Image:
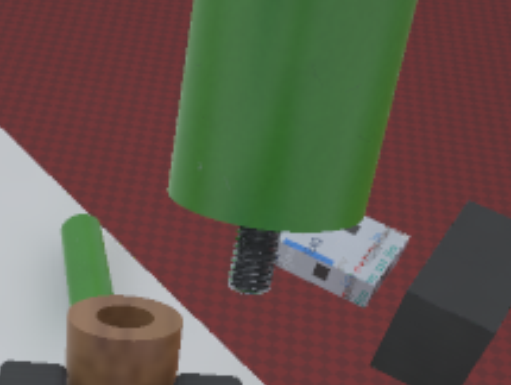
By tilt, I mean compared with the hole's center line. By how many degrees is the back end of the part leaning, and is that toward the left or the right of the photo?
1.8°, toward the right.

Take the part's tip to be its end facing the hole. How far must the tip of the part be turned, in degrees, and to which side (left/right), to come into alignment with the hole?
1.8 degrees, right

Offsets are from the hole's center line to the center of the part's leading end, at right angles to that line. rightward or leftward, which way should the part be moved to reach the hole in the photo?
leftward

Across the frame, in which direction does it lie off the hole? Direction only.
right

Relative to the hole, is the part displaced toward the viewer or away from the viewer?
Away from the viewer

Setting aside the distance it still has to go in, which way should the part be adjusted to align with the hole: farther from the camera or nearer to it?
Nearer

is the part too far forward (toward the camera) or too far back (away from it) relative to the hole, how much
too far back, 14.0 mm
